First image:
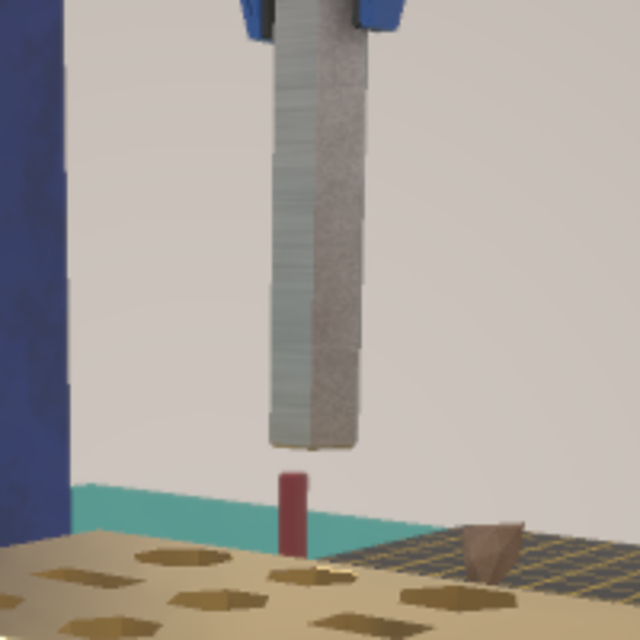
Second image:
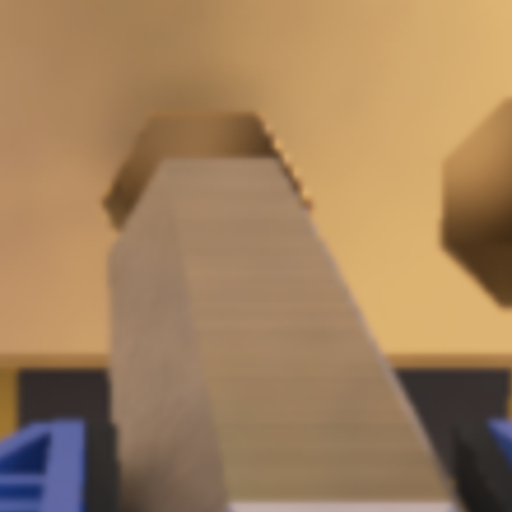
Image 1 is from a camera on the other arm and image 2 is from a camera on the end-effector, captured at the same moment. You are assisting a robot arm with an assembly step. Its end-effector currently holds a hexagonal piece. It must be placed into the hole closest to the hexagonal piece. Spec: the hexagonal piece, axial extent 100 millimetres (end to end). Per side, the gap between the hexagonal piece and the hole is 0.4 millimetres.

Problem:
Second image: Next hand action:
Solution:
It's lined up and straight, so guide it straight in.
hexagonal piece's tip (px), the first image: (314, 445)
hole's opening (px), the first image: (311, 576)
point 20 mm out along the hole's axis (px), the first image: (313, 468)
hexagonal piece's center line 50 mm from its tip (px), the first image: (319, 158)
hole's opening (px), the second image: (205, 204)
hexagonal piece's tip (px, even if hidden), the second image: (218, 252)
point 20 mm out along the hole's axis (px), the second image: (216, 243)
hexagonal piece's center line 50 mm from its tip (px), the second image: (259, 400)
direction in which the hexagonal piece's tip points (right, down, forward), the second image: [0.00, -0.12, 0.99]
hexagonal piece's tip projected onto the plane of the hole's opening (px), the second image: (205, 204)
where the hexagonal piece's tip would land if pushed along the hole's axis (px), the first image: (311, 576)

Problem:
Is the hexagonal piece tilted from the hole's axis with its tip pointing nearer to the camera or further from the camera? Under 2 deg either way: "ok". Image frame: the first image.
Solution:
ok
